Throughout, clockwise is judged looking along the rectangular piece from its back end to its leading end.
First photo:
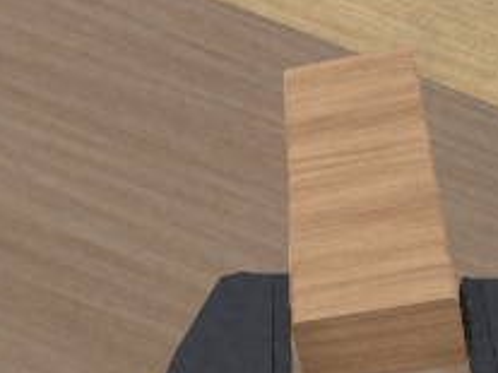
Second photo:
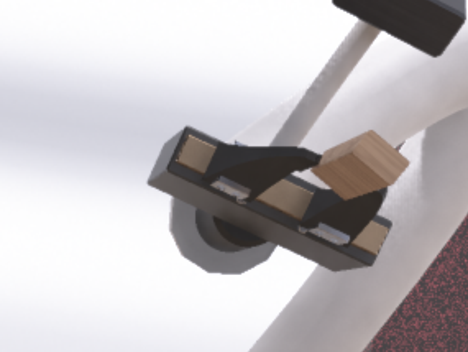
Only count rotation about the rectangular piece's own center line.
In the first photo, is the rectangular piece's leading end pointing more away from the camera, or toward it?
Away

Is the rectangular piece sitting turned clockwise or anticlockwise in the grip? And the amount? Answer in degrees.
Anticlockwise, 14°
